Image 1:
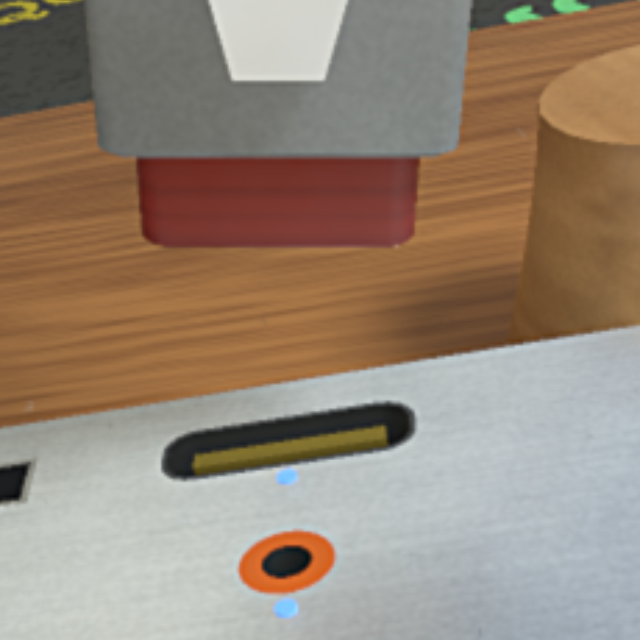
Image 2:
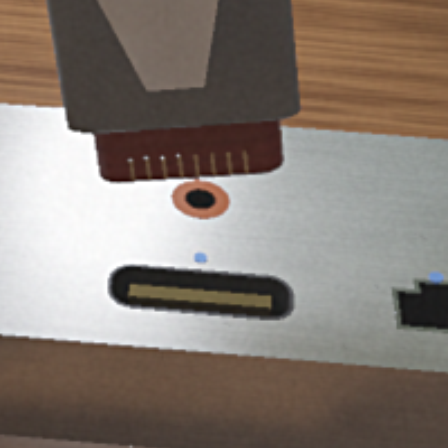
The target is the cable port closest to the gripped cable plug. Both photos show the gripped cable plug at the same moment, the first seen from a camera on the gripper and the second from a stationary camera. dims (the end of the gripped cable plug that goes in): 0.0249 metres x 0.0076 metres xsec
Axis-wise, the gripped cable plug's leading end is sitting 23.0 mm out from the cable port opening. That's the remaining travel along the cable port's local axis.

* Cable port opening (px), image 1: (287, 440)
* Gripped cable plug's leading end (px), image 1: (277, 227)
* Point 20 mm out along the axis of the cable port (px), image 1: (247, 264)
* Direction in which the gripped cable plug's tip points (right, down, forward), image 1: [0.00, 0.74, 0.68]
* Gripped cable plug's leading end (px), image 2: (190, 163)
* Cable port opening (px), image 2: (200, 291)
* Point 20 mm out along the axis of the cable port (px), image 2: (214, 182)
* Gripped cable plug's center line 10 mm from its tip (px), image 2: (182, 101)
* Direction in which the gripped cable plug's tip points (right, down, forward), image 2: [0.14, 0.88, 0.45]
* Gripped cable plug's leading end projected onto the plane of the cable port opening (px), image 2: (176, 290)
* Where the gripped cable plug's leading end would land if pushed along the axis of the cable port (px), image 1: (320, 434)
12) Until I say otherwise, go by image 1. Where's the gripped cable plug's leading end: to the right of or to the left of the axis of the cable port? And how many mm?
3.4 mm right
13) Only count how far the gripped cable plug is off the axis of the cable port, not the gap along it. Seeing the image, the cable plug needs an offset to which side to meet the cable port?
The left
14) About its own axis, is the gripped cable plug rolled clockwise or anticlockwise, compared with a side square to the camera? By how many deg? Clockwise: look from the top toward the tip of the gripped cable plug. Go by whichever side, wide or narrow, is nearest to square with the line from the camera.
0°
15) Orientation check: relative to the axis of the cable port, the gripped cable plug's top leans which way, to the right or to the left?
Right
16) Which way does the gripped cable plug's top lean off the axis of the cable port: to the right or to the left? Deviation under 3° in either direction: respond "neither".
Right
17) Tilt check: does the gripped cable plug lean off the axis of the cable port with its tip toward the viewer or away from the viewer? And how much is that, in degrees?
5° away
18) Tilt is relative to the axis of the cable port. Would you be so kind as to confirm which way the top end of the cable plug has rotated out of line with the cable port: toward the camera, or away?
Toward
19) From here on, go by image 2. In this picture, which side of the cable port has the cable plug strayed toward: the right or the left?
It has strayed toward the left.
